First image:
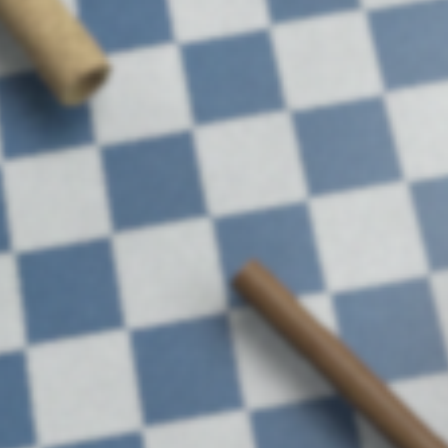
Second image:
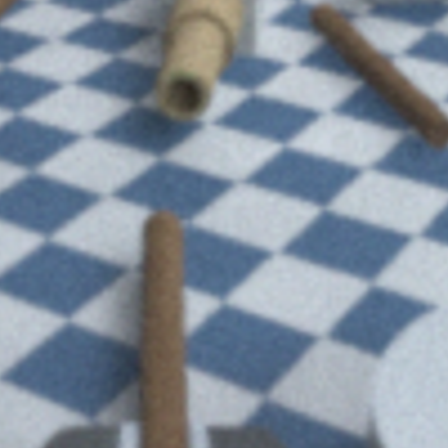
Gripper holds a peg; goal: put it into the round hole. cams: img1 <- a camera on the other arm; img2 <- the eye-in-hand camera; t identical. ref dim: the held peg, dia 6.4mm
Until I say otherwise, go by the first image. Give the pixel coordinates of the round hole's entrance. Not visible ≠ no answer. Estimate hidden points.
(87, 85)

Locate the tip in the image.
(242, 273)

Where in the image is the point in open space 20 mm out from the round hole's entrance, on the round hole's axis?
(154, 172)

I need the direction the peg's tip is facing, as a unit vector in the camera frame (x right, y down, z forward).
[-0.68, -0.64, 0.36]

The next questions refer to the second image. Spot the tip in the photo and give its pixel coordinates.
(162, 227)

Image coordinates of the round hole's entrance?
(182, 95)

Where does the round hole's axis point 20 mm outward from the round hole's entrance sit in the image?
(167, 145)

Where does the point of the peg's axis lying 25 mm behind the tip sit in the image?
(162, 319)

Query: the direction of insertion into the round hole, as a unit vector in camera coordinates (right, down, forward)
[0.14, -0.55, 0.82]

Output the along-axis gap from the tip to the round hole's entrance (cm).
4.2

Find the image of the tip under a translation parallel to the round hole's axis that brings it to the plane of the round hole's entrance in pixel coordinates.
(194, 111)

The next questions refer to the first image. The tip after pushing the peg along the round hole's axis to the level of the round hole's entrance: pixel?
(100, 86)

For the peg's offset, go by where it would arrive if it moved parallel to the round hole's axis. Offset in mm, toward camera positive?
-3 mm

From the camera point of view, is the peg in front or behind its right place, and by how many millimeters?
Behind, 3 mm

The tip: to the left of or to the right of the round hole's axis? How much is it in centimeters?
0.2 cm right

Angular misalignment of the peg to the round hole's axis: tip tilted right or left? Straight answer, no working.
left

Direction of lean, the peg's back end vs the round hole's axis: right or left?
right

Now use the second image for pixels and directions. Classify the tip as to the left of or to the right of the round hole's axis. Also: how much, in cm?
0.3 cm right

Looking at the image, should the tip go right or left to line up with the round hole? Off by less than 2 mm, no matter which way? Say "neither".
left
